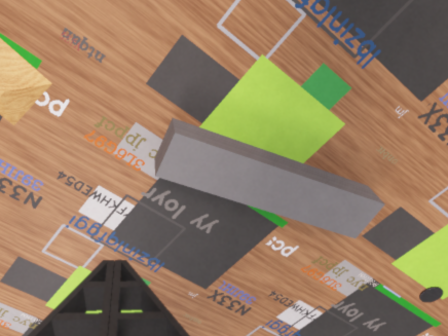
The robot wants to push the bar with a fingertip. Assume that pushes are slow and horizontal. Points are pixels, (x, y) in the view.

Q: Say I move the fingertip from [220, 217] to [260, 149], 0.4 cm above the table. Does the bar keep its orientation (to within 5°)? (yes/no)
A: no
